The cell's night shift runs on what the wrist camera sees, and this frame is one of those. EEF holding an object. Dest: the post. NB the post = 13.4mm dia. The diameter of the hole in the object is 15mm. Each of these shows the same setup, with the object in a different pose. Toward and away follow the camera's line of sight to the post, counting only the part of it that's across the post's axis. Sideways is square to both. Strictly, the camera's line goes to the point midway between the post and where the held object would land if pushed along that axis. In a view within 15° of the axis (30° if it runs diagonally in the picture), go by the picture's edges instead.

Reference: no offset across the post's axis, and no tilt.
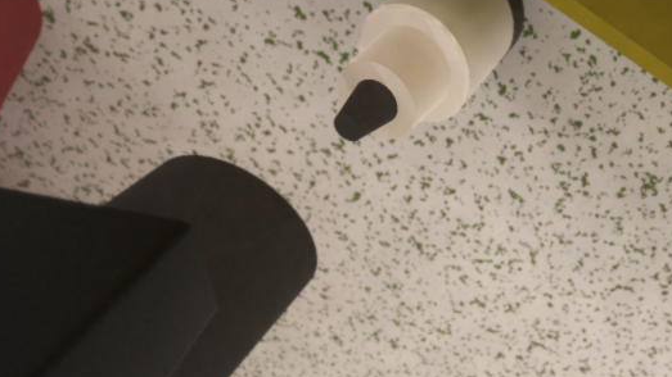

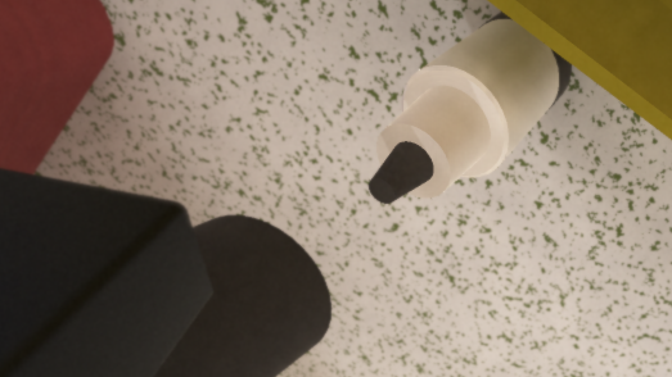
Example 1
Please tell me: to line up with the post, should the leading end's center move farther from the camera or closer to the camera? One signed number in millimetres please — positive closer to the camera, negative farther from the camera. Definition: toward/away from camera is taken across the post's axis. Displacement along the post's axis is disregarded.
4
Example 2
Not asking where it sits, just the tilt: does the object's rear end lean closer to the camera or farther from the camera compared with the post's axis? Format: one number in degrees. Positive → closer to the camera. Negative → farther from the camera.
12
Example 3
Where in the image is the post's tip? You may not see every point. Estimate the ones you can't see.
(381, 191)

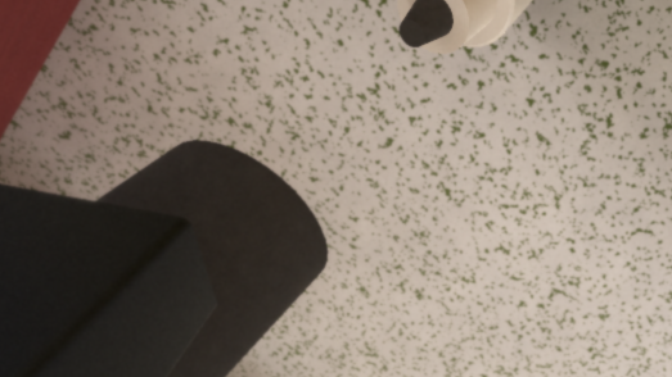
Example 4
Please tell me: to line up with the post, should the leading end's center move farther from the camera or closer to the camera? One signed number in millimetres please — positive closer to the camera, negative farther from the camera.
4
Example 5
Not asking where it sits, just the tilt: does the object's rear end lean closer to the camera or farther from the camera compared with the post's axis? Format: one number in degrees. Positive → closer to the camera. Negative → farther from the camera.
-7
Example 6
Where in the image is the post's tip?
(411, 33)

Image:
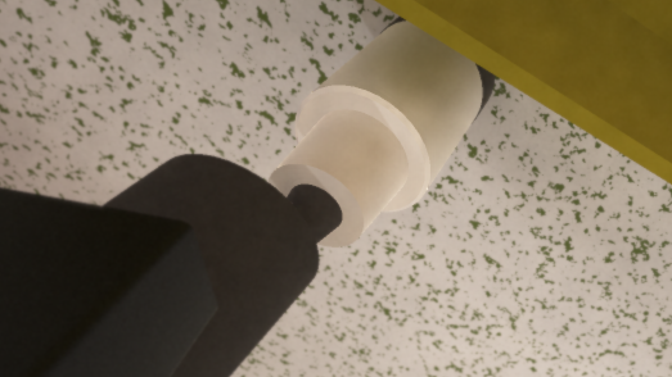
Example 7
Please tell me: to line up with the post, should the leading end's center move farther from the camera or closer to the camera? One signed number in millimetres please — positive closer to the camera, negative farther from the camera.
0
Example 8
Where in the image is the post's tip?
(278, 250)

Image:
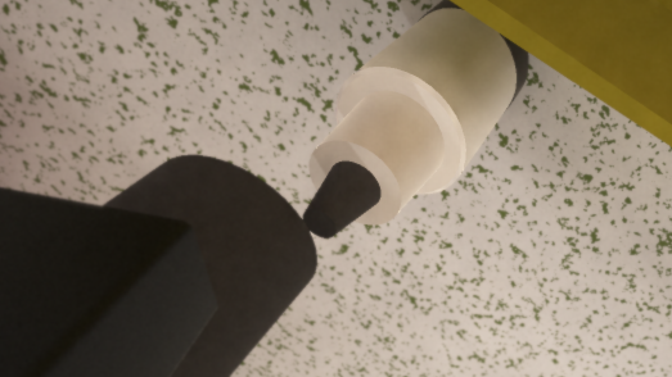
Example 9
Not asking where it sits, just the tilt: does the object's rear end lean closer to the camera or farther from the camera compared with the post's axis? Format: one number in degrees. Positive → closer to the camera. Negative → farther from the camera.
0
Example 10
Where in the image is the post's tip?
(319, 224)

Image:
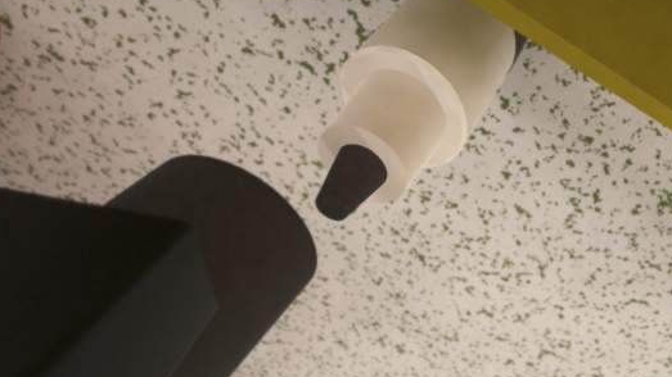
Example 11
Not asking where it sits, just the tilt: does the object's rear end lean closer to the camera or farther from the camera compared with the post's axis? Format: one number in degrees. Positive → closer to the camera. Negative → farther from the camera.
4
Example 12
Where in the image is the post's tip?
(331, 208)

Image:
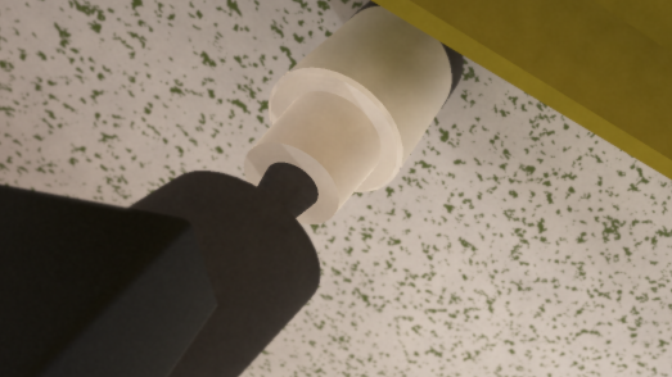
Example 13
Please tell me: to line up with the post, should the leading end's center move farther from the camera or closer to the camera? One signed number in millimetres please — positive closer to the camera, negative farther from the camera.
-2
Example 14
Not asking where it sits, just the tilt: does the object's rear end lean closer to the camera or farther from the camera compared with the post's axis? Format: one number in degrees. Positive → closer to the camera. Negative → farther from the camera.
0
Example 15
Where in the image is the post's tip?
(257, 225)

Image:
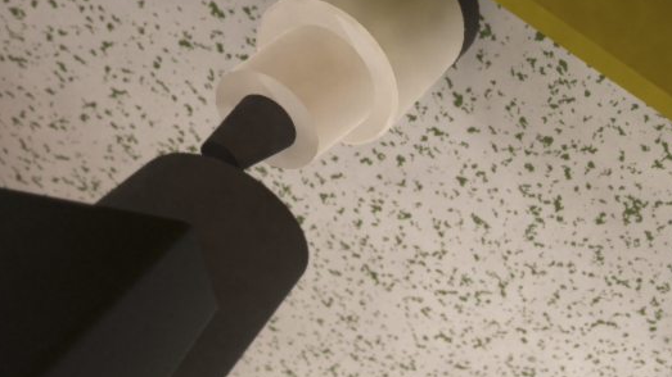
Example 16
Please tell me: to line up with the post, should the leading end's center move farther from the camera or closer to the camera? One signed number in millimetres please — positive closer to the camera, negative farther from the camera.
4
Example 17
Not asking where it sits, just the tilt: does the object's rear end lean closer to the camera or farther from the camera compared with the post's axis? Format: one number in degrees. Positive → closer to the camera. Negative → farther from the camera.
2
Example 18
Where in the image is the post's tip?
(219, 159)
